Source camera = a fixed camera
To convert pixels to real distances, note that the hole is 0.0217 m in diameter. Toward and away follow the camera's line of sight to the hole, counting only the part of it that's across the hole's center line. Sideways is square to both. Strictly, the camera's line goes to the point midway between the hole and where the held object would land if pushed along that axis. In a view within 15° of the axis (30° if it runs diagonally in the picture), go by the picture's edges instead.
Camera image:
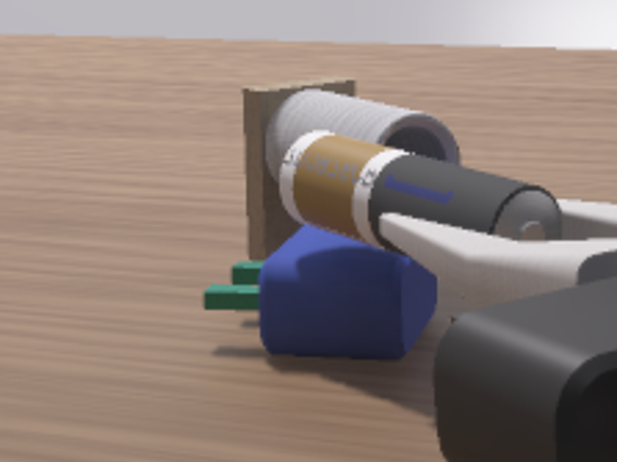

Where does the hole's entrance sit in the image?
(416, 171)

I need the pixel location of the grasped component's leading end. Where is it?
(315, 177)

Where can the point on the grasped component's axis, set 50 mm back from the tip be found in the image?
(461, 219)

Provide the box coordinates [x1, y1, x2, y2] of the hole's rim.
[379, 126, 451, 216]

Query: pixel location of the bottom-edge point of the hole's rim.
(405, 215)

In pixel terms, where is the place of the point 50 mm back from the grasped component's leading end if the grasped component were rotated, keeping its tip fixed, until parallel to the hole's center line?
(442, 215)

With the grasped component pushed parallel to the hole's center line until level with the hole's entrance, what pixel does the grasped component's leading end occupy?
(272, 164)

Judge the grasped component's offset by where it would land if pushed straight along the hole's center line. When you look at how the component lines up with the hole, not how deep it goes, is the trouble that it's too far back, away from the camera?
No

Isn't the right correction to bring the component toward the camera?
No

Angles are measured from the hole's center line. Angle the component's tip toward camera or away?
away

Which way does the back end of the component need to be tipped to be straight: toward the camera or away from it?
The back end needs to be tipped toward the camera.
